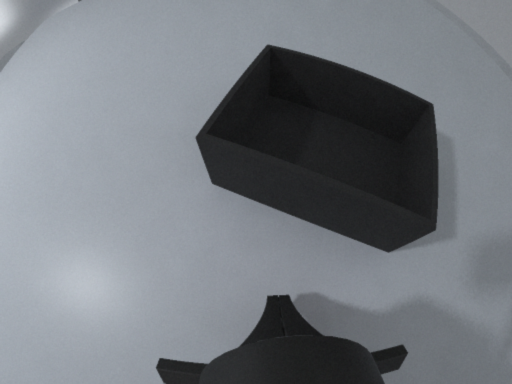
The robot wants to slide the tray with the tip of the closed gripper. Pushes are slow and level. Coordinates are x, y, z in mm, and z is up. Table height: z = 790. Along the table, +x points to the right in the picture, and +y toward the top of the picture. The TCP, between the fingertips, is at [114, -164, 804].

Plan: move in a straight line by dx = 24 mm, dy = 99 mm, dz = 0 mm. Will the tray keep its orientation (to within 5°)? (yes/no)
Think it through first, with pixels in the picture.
The push goes from [277, 300] to [309, 140].
In the picture, it goes mostly up.
The center of mass is at [328, 144]. Projected to the push's height, it's at [327, 148].
The push's line passes left of the center of mass.
Pushing up, left of the center of mass, turns it clockwise.
Answer: no

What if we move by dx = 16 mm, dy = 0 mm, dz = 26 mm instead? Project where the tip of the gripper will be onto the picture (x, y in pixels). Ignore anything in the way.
[322, 298]

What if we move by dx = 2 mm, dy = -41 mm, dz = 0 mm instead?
[282, 375]
